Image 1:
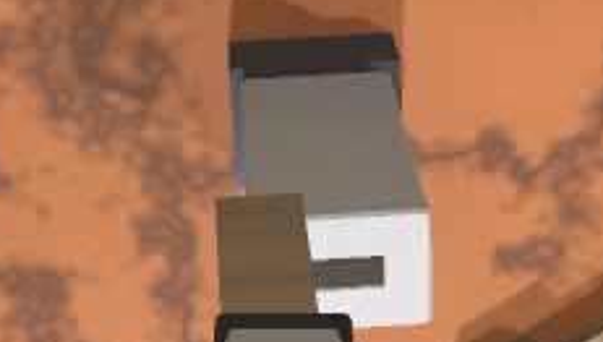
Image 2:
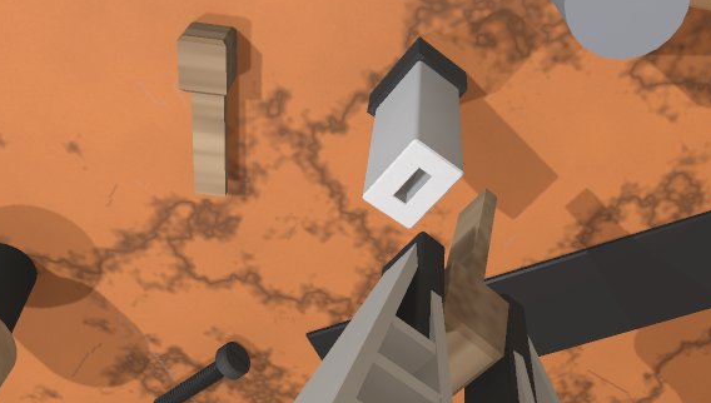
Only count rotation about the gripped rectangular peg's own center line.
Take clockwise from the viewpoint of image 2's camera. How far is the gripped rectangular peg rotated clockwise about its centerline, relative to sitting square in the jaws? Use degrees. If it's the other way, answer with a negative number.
-1
